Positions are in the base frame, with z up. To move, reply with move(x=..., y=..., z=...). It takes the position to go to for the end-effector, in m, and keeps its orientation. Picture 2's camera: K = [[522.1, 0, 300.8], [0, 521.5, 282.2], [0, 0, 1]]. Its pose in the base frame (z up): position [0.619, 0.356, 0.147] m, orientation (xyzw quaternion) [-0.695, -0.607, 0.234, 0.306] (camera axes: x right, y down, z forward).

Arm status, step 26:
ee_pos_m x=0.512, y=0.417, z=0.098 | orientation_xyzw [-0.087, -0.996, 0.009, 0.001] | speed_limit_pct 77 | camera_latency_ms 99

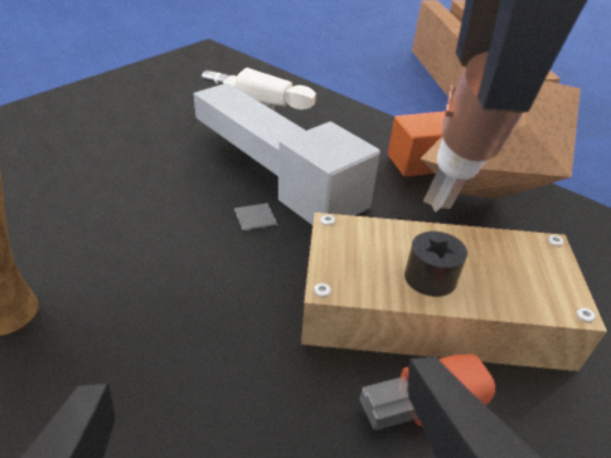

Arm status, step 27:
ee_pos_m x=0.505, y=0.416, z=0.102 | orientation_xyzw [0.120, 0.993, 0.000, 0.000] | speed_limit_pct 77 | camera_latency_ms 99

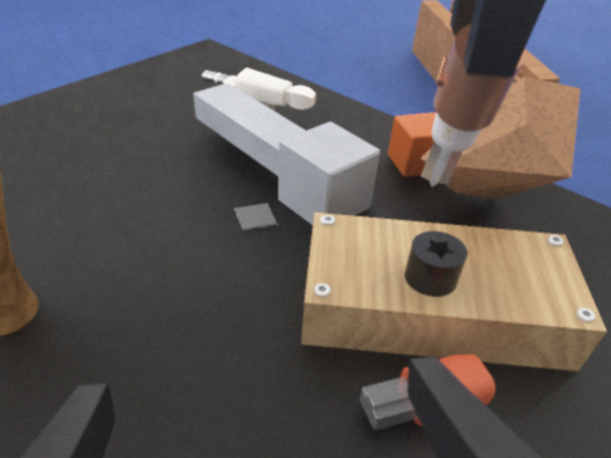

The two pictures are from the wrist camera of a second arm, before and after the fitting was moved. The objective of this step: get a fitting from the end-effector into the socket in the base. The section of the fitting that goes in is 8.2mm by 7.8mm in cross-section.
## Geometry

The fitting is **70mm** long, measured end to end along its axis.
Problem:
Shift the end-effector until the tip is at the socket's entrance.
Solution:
move(x=0.508, y=0.423, z=0.076)
